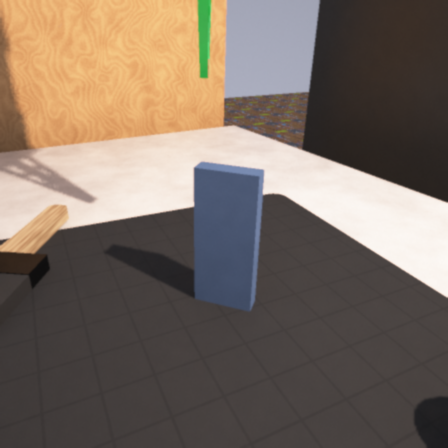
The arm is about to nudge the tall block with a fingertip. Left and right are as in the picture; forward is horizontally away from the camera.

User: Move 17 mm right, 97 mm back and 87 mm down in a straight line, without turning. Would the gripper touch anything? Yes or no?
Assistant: Yes
